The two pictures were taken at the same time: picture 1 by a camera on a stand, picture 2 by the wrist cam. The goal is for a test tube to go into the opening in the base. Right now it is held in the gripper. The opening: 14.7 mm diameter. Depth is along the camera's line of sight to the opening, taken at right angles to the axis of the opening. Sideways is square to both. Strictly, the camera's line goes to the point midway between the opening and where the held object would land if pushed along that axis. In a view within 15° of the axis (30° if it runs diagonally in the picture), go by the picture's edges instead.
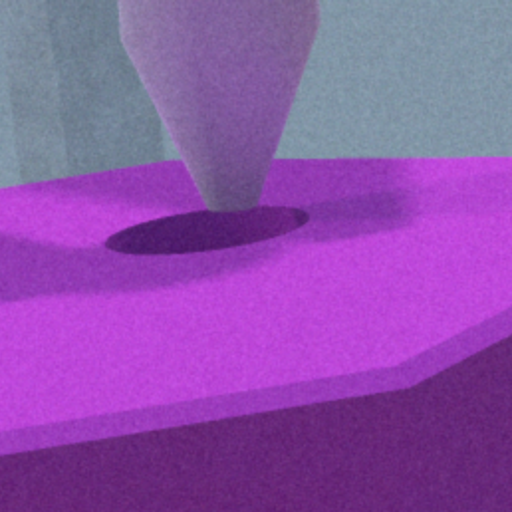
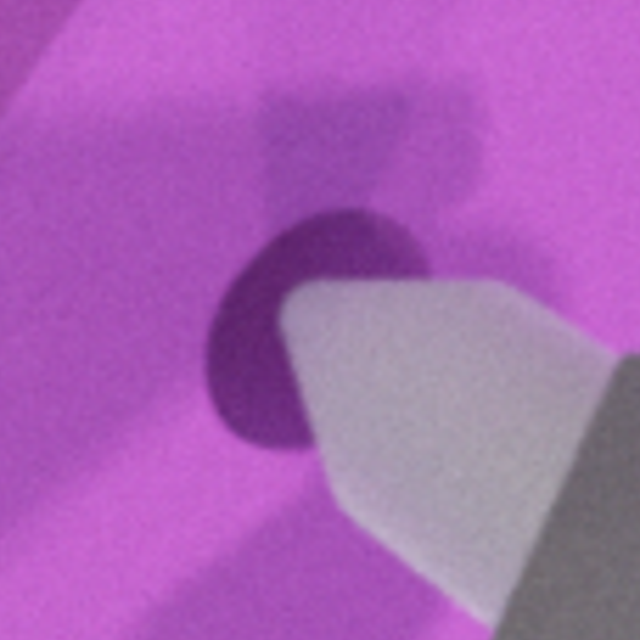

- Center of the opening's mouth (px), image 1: [206, 229]
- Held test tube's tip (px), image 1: [232, 206]
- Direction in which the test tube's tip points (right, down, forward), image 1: [0.10, 0.96, 0.25]
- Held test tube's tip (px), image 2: [309, 312]
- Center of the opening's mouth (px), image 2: [321, 332]
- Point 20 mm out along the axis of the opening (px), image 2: [541, 508]
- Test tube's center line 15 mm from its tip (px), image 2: [470, 429]
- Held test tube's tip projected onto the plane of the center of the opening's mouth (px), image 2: [298, 303]
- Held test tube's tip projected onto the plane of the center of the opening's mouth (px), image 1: [234, 221]
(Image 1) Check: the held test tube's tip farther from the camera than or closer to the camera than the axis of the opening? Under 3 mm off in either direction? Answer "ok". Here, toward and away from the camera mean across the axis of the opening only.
ok
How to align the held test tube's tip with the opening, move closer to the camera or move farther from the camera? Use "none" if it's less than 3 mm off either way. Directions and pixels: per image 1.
none
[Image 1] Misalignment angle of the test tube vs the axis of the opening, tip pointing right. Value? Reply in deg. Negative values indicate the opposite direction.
-3
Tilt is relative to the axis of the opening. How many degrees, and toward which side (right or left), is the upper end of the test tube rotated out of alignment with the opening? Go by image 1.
3° to the right
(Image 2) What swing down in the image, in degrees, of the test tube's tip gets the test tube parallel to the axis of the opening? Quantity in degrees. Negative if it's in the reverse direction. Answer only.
-2
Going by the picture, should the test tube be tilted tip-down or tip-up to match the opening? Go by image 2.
tip-up
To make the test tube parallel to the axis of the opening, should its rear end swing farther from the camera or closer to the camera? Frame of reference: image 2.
Farther
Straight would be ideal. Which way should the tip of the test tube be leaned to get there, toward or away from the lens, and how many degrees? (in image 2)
Toward the lens, 3°
